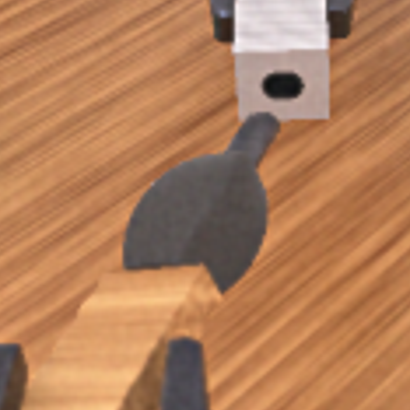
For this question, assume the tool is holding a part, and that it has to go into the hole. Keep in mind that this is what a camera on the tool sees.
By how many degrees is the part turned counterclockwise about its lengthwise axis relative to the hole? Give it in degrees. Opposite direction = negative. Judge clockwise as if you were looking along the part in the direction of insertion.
+21
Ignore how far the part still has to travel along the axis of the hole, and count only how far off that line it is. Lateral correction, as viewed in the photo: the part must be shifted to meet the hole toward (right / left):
Right
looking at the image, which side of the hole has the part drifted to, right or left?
left
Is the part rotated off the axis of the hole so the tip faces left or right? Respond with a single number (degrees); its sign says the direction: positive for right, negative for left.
+20
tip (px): (263, 124)
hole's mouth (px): (282, 86)
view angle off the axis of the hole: 34°
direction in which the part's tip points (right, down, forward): [0.33, -0.68, 0.65]
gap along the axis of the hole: 0.0070 m
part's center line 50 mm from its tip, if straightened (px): (261, 401)
